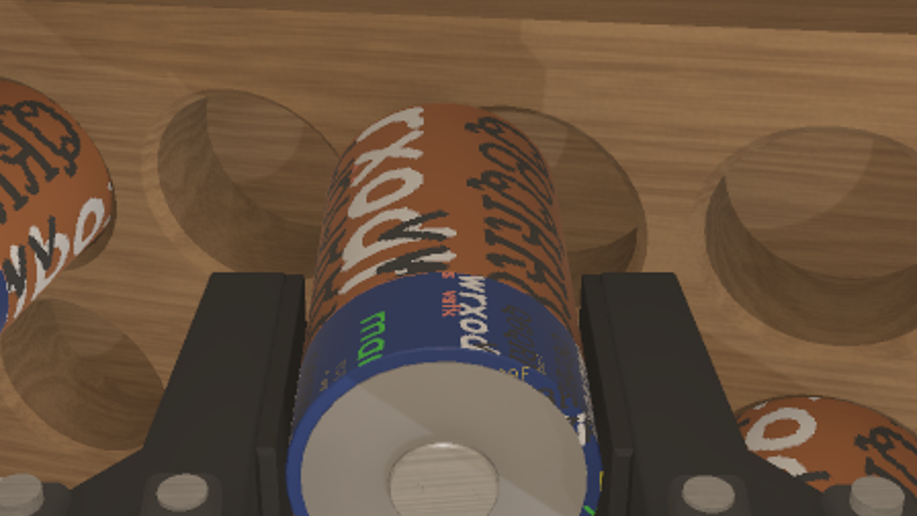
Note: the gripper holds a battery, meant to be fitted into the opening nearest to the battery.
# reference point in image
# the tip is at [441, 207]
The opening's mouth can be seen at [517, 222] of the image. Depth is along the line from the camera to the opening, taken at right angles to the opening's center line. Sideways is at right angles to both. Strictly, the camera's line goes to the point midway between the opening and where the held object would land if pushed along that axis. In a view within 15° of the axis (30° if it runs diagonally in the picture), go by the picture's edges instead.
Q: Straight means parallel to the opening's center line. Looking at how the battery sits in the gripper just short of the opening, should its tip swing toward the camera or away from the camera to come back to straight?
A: Its tip should swing 13° toward the camera.

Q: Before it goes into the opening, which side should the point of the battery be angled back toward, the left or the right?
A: It should be angled back toward the right.

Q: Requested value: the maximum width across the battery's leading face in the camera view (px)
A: 231 px

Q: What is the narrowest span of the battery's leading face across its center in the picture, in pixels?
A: 203 px

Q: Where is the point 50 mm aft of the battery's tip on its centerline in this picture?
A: [443, 418]

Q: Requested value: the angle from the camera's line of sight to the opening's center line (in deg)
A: 37°

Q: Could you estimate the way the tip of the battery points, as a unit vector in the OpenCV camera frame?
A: [0.02, -0.44, 0.90]

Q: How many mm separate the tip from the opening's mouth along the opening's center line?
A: 6 mm

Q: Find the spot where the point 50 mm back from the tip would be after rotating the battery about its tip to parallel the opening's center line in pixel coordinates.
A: [299, 434]

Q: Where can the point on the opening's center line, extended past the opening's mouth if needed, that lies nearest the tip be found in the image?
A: [506, 242]

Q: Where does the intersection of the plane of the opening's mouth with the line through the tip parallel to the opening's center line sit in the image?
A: [453, 188]
